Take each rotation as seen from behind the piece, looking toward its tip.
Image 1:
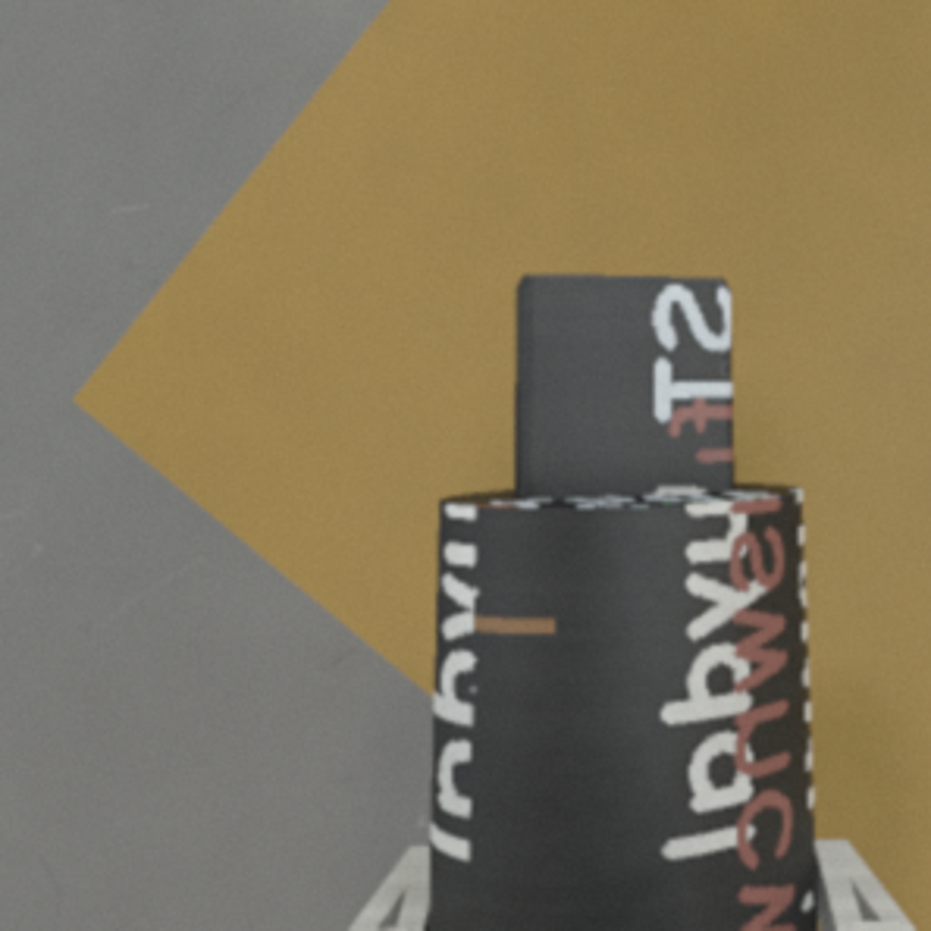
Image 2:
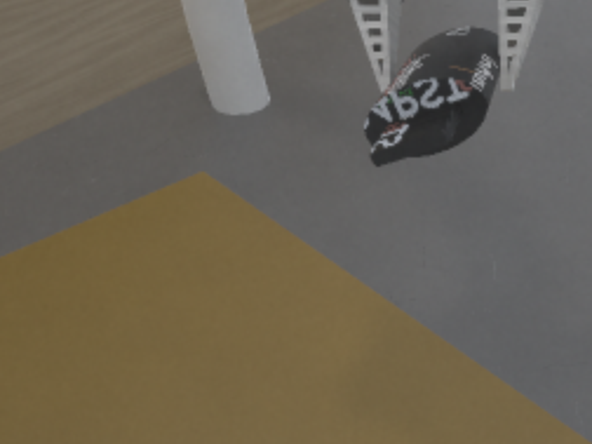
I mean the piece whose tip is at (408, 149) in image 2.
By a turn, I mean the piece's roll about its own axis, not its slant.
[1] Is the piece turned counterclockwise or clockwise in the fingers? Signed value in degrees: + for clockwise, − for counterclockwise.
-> +18
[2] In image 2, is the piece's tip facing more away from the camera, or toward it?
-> Toward
